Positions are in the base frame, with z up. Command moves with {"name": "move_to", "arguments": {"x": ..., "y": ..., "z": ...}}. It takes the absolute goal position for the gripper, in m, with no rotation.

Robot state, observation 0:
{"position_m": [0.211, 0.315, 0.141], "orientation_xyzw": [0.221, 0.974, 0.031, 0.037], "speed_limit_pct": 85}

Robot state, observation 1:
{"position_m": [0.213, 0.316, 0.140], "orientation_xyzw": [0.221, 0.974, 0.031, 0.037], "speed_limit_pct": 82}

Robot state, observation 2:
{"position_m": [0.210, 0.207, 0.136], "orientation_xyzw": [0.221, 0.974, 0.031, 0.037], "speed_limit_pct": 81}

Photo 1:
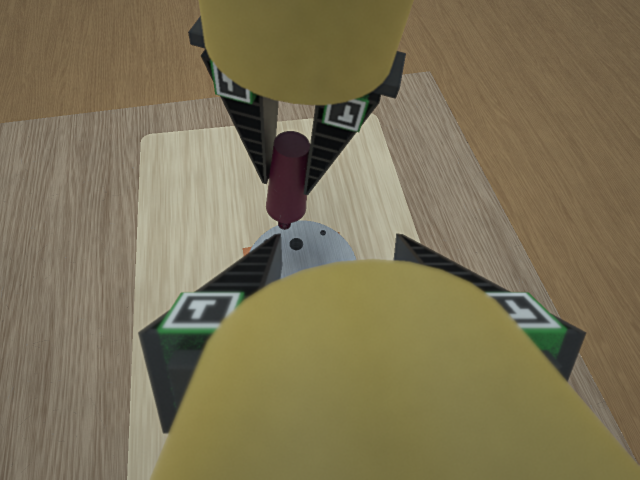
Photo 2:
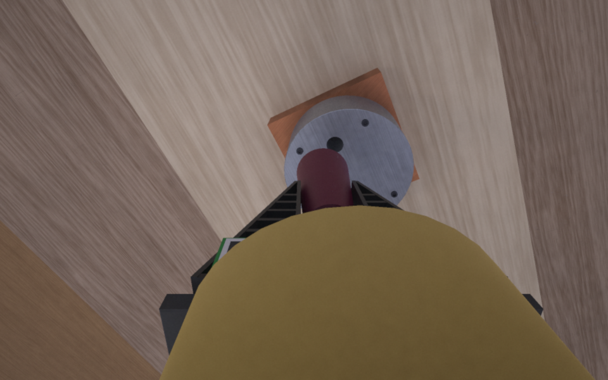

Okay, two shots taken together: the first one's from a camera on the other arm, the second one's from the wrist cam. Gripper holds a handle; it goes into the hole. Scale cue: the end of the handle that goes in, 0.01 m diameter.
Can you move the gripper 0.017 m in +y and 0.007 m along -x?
{"name": "move_to", "arguments": {"x": 0.203, "y": 0.224, "z": 0.136}}

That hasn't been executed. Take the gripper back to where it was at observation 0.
{"name": "move_to", "arguments": {"x": 0.211, "y": 0.315, "z": 0.141}}

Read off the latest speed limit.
81%
